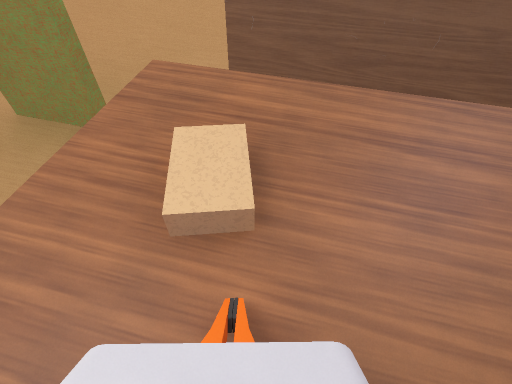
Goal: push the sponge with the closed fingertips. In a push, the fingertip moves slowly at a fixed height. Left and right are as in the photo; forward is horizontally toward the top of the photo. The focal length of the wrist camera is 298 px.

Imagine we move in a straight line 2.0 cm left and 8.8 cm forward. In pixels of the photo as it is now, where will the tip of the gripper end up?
(214, 190)

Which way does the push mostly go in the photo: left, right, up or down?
up

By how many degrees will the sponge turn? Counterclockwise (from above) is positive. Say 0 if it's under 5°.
0

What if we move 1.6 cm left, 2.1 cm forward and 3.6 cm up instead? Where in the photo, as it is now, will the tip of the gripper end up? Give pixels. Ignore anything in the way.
(204, 239)
